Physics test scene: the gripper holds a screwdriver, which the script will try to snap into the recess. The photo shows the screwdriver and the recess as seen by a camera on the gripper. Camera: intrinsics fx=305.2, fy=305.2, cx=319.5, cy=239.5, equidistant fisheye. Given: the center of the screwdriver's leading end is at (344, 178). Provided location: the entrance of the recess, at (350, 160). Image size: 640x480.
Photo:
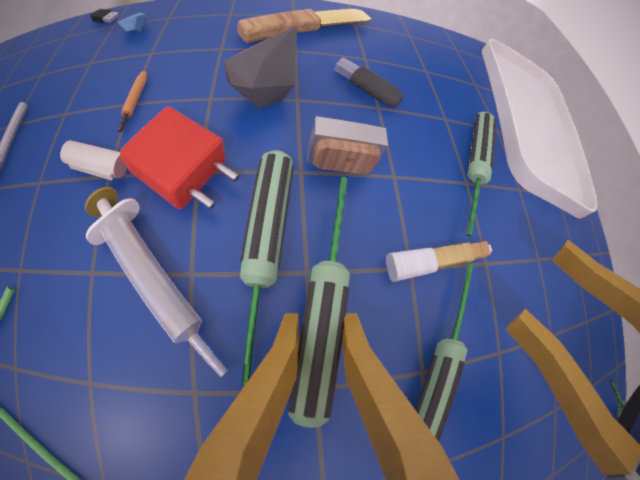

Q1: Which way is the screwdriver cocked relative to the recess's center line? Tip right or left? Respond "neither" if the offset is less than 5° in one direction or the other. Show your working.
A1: Tip at (344, 178)
50 mm back along its center line: (330, 274)
If it were straight, that would be at (345, 276)
The difference has a component of 14.4 px left
At about 2.26 px/mm, that's 14.4 / 2.26 = 6.4 mm
Its rear end leans asin(6.4 / 50) = 7° that way, so its tip points right
Answer: right
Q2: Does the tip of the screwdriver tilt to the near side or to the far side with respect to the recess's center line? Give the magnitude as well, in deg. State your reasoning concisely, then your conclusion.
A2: If it were straight, the screwdriver would be seen about 59° from end-on
It's seen about 57° from end-on
Its rear end leans 59 - 57 = 2° to the near side, so its tip points to the far side
Answer: 2° to the far side
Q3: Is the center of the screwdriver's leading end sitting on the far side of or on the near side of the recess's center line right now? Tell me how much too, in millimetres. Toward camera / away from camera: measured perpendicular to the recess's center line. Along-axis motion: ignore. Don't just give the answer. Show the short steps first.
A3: Tip at (344, 178), recess at (350, 160)
Gap along the axis ≈ 13.5 mm
Pushed straight in, it lands at (343, 156)
Its miss has a component of 3.7 px to the near side
Scale that way ≈ 1.06 px/mm
Offset = 3.7 / 1.06 = 3.5 mm
Answer: 3.5 mm to the near side
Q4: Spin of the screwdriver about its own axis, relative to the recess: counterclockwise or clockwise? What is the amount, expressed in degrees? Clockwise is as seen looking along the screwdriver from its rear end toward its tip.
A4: Unclear from this view: somewhere between 50° clockwise and 15° counterclockwise. I'd look again from closer, or from another side.
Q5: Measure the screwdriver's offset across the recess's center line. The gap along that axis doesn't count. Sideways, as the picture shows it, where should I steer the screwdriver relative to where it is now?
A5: Further right
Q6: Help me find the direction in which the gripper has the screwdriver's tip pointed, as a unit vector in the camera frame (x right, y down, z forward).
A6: [0.15, -0.92, 0.36]
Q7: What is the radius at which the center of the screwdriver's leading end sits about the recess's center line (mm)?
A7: 4.9
